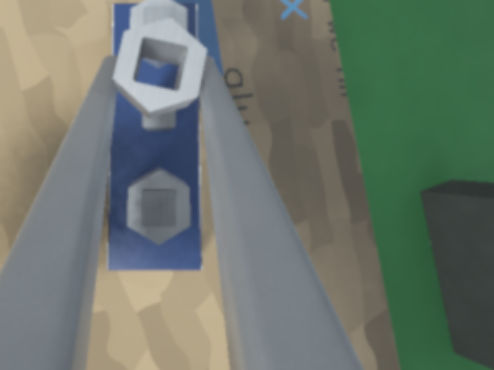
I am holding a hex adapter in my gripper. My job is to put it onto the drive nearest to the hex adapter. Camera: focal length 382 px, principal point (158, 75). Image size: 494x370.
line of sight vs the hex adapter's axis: 10°
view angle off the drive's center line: 5°
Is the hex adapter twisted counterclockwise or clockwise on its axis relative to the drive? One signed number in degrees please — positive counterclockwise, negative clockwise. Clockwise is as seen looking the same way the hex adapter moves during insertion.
-12
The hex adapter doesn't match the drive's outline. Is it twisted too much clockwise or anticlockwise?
clockwise
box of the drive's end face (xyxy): [142, 94, 175, 127]
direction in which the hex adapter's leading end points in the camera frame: [-0.05, 0.18, 0.98]
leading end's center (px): (156, 79)
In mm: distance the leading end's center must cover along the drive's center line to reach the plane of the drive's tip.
Can't tell exactly when looking along the axis: roughly 7 to 23 mm. A look from the side would settle it.
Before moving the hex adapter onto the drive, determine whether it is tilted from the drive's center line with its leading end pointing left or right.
left
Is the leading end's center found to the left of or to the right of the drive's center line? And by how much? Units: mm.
1 mm left
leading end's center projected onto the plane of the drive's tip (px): (156, 88)
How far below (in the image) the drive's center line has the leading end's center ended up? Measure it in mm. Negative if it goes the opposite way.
-9
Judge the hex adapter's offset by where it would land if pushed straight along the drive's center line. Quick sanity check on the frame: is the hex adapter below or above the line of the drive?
Above
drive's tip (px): (158, 110)
